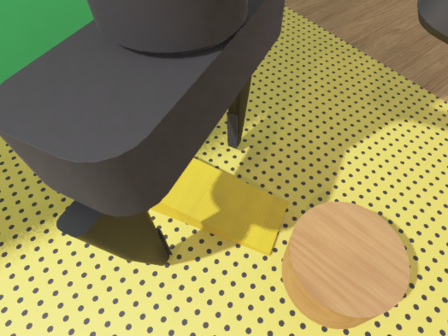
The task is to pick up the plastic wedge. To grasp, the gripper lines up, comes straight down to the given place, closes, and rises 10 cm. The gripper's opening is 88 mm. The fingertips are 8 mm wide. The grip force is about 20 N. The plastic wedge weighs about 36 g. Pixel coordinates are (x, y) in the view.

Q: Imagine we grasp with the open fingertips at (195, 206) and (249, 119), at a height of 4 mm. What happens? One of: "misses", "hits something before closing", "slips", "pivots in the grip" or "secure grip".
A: hits something before closing
